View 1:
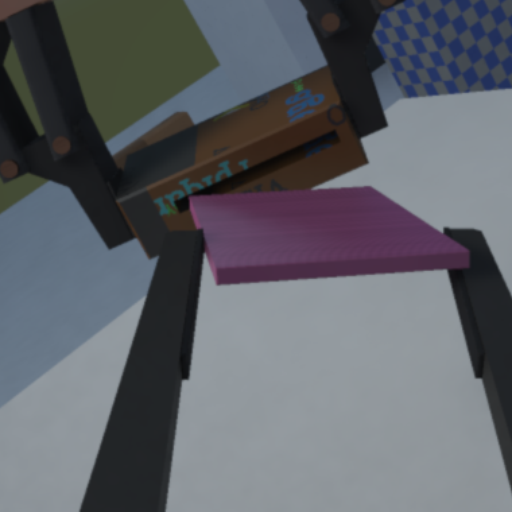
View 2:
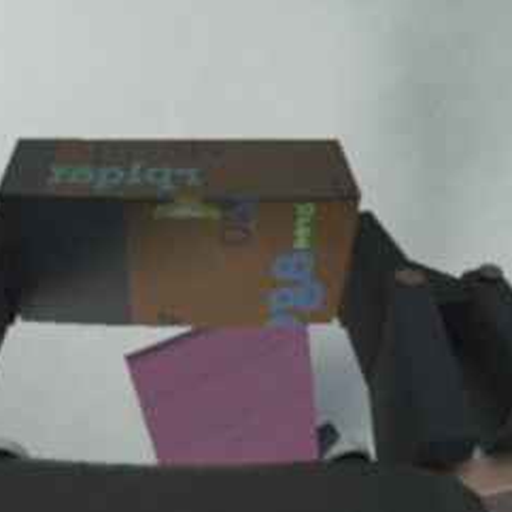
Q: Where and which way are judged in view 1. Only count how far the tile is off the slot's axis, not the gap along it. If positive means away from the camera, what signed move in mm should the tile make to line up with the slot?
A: -2.6 mm

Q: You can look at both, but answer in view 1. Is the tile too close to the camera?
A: No.

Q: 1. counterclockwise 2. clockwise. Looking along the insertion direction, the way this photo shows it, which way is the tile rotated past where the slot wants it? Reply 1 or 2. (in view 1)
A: 2

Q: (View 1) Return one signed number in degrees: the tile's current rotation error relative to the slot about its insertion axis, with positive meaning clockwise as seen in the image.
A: 24

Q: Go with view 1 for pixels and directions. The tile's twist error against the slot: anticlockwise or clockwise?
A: The twist error is clockwise.

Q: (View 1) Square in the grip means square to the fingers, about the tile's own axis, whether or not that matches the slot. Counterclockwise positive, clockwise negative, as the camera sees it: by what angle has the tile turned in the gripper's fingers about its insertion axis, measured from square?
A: 2°

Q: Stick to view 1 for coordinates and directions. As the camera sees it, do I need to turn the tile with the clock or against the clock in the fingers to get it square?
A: with

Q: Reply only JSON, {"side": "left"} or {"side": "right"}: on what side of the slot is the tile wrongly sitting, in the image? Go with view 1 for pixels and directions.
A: {"side": "right"}

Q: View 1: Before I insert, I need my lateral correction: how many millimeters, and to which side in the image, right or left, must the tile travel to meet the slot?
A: 5.5 mm, left

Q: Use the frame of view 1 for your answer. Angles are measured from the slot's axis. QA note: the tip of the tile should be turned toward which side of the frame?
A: Right

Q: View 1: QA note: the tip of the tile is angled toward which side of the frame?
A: Left

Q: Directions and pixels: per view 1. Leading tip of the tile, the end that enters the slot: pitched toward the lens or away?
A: Away

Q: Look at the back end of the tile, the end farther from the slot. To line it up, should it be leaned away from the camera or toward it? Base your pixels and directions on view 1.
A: Away
